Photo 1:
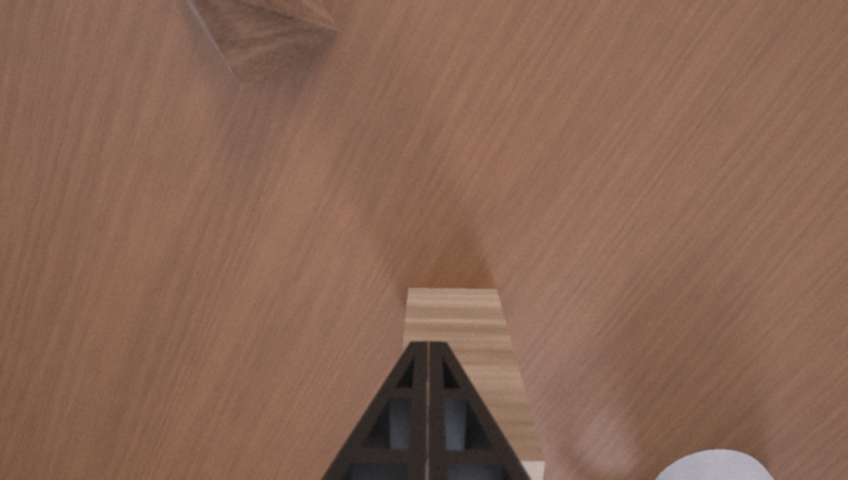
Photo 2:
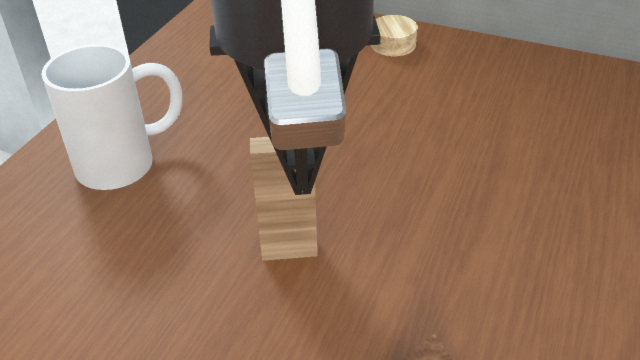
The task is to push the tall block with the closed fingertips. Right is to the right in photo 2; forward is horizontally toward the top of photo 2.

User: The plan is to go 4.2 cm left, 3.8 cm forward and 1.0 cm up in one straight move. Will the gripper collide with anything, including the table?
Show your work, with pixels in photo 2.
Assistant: Path of the gripper's tip: (302, 188) to (239, 139)
Height above the table: 8.9 cm to 9.9 cm
After 2.4 cm, a finger hits the tall block at (266, 152).
Answer: Yes.
